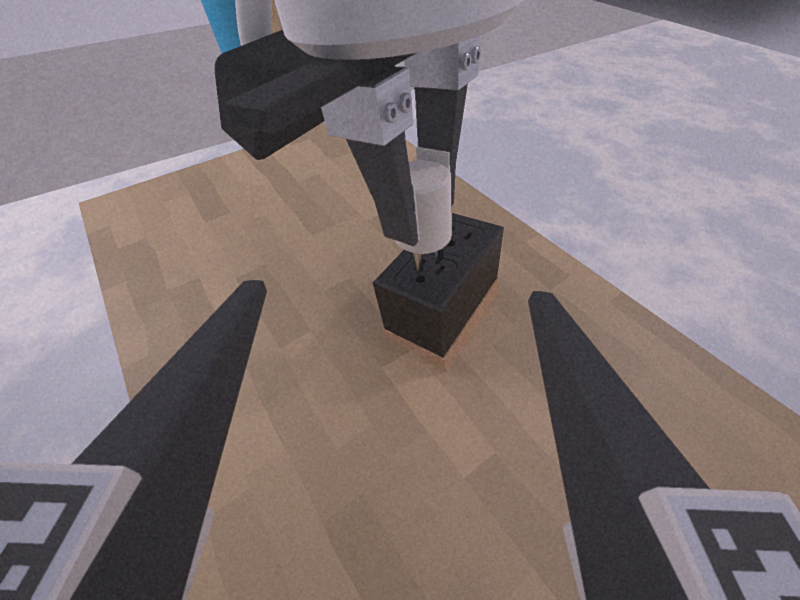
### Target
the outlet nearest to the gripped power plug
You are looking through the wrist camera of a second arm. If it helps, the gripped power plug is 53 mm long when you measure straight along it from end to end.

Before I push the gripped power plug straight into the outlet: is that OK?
Yes. It's lined up and straight, so push it straight in.
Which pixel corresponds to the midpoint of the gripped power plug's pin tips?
[425, 263]
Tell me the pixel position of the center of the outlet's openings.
[425, 272]
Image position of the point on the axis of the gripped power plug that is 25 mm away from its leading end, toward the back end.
[421, 227]
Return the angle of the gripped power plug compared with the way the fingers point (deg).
0.0
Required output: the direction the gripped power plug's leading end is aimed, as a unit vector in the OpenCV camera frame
[0.13, 0.65, 0.75]
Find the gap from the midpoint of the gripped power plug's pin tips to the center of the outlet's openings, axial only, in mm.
7
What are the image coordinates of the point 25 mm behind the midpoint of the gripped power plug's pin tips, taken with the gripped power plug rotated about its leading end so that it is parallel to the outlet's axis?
[421, 227]
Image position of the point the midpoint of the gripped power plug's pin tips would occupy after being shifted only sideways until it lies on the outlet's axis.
[425, 263]
